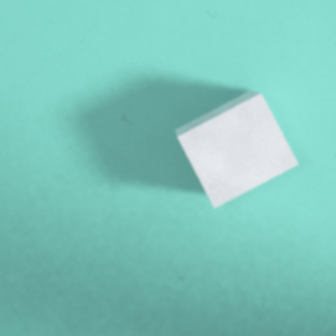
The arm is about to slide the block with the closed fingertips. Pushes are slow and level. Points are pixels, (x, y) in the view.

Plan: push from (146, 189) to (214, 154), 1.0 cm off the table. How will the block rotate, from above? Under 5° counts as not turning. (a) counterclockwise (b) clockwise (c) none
c
